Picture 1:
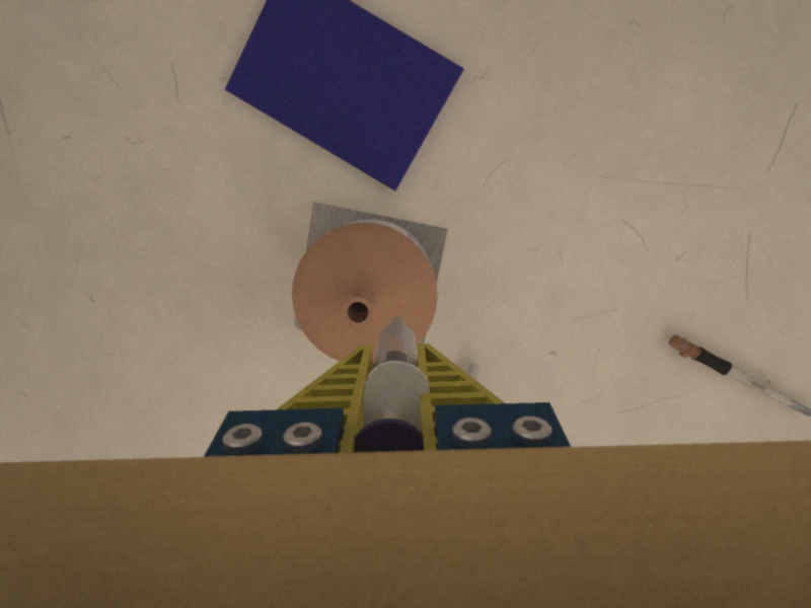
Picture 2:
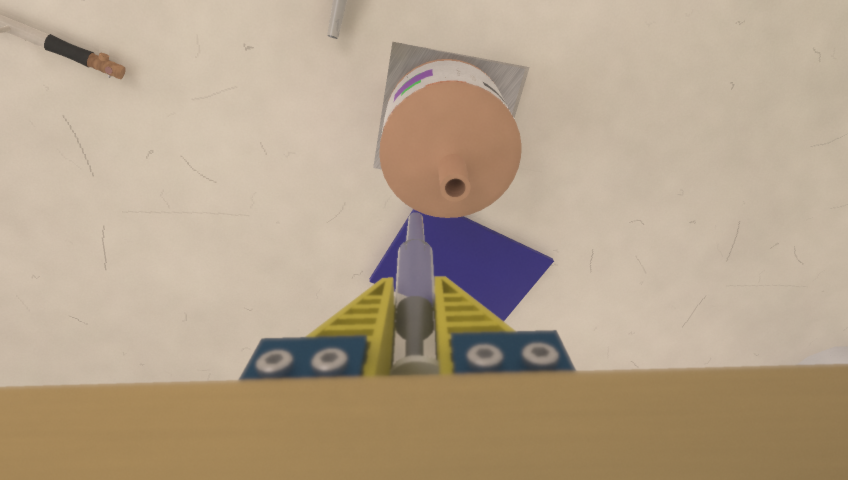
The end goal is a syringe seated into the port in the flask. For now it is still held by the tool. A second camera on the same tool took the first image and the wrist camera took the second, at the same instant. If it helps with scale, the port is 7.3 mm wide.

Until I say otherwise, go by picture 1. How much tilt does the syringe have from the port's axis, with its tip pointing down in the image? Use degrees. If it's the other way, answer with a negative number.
0

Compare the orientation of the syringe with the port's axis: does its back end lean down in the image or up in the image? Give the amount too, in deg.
0°

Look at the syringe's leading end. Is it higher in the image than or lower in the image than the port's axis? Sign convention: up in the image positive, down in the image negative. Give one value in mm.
1.0

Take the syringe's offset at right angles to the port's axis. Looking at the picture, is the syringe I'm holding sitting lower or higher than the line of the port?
higher

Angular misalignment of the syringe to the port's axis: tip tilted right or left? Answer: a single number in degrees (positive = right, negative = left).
0

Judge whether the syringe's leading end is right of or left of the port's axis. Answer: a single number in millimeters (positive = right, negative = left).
13.9
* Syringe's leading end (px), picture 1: (398, 323)
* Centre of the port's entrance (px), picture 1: (357, 312)
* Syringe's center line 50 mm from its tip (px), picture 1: (394, 377)
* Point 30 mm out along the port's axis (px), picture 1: (348, 334)
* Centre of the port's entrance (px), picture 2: (455, 187)
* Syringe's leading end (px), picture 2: (415, 218)
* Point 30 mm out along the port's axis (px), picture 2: (461, 231)
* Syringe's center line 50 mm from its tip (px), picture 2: (414, 323)
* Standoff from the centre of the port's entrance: 20.4 mm
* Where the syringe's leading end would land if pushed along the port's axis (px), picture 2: (415, 190)
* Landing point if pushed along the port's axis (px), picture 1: (398, 309)
